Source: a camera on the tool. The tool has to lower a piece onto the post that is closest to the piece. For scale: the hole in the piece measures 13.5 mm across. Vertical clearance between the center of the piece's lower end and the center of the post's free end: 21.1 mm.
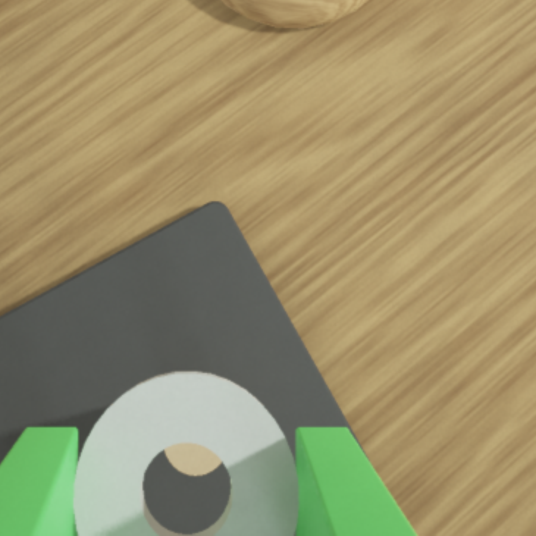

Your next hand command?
Move the piece 1 mm right and 3 mm up in the image. Then push it straight on.

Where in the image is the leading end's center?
(186, 484)

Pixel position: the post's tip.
(195, 439)

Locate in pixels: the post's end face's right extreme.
(228, 440)

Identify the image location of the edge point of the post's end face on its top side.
(195, 405)

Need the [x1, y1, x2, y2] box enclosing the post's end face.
[163, 405, 227, 475]

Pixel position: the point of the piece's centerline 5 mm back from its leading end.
(186, 492)

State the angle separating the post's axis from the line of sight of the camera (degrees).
9.7°

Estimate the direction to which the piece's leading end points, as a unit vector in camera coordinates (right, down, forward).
[0.00, 0.27, 0.96]

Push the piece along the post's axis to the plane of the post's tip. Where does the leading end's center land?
(188, 456)

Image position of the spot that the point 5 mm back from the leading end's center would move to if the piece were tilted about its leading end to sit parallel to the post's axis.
(186, 493)

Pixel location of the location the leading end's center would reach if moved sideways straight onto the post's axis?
(195, 465)
